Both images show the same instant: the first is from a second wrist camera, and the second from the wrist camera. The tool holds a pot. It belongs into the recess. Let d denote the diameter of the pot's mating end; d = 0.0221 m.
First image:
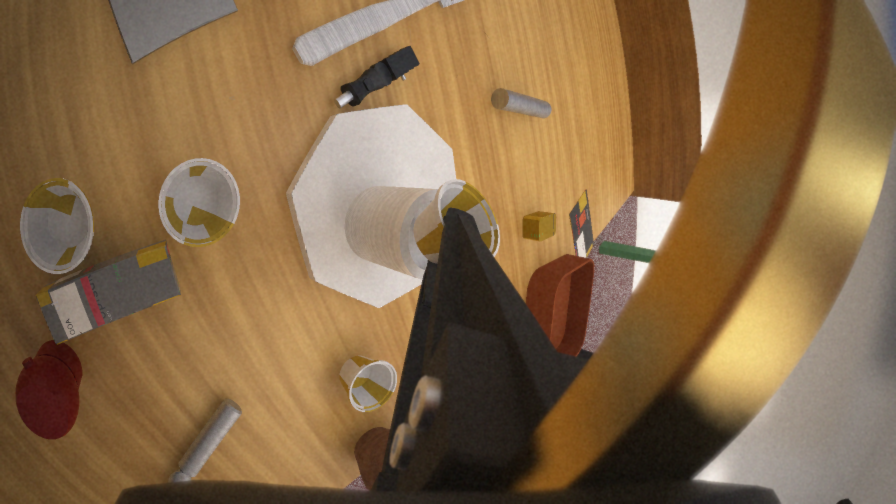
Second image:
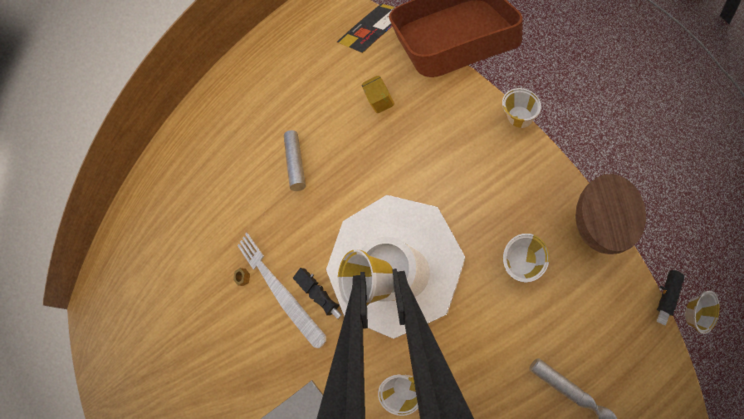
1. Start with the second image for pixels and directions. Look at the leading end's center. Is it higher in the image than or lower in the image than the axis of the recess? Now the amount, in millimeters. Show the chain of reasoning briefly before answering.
Leading end at (381, 279), recess at (384, 268)
Gap along the axis ≈ 6.6 mm
Pushed straight in, it lands at (385, 280)
Its miss has a component of 11.0 px toward the bottom of the picture
Scale that way ≈ 1.69 px/mm
Offset = 11.0 / 1.69 = 6.5 mm
Answer: Lower, 6.5 mm
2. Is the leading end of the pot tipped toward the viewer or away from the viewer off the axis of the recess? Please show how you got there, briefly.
If it were straight, the pot would be seen about 20° from end-on
It's seen about 49° from end-on
Its rear end leans 49 - 20 = 29° away from the viewer, so its leading end points toward the viewer
Answer: Toward
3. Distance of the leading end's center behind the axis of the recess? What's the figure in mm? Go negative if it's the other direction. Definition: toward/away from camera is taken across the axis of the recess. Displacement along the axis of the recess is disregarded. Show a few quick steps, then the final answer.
The second image: leading end at (381, 279), recess at (384, 268)
The first image: leading end at (435, 238), recess at (436, 235)
Let g be the gap along the axis, d the offset away from the second image's camera, and s the offset downward in the second image
s ≈ 6.5 mm
In the second image it looks 0.0 mm out along the axis: 0.34 g + 0.94 d - 0.05 s = 0.0
In the first image it looks -0.1 mm out along the axis: 0.71 g + 0.11 d - 0.7 s = -0.1
Solving: g = 6.6 mm, d = -2.0 mm
Answer: -2.0
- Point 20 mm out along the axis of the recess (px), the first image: (473, 243)
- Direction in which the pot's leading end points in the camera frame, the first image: [-0.69, 0.32, 0.65]
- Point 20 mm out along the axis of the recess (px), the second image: (371, 265)
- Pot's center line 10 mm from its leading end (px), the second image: (367, 279)
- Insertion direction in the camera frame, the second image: [0.37, 0.27, 0.89]
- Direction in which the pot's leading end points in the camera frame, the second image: [0.77, 0.15, 0.62]
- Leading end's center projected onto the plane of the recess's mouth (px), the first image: (424, 235)
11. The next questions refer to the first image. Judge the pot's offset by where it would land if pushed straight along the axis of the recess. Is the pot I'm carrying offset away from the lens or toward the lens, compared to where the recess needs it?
It's offset toward the lens.
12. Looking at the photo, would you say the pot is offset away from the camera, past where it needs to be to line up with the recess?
No
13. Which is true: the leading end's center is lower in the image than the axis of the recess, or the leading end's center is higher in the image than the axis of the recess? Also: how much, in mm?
Lower, 1.0 mm
